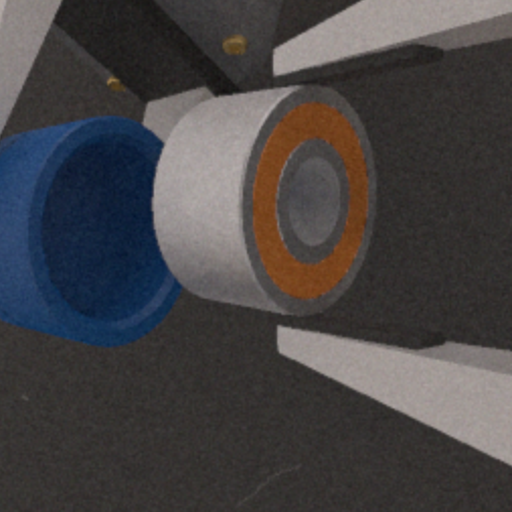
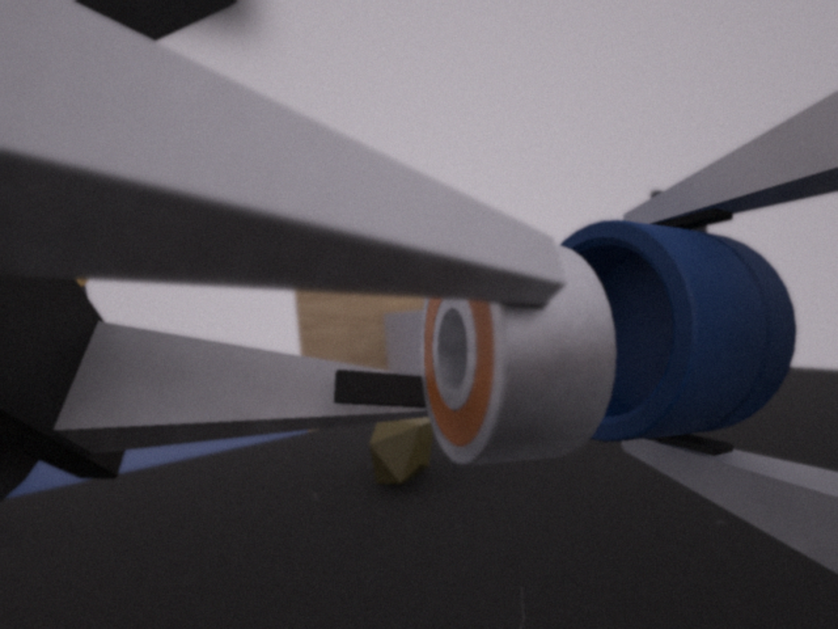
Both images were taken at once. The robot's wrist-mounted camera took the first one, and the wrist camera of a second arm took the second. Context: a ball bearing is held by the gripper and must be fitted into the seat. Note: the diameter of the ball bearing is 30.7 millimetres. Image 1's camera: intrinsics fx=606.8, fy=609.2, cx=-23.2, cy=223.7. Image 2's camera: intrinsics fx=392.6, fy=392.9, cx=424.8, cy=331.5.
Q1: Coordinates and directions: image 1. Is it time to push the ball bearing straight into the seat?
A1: Not yet. Tilt the ball bearing's tail end 3.0° up in the image, pivoting on its leading end. Move the ball bearing 0.005 m down in the image and 0.006 m toward the camera. Then push it straight in.
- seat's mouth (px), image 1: (119, 231)
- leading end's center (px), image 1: (225, 199)
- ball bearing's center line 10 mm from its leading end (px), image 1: (287, 201)
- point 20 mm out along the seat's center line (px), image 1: (220, 233)
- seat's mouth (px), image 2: (588, 330)
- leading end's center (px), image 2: (538, 349)
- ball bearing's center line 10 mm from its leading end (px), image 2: (476, 349)
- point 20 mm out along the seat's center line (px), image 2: (491, 329)
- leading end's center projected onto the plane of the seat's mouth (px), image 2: (621, 349)
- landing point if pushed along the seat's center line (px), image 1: (144, 201)
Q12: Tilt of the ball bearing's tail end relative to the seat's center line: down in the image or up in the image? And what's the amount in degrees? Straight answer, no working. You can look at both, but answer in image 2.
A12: 0.1° down
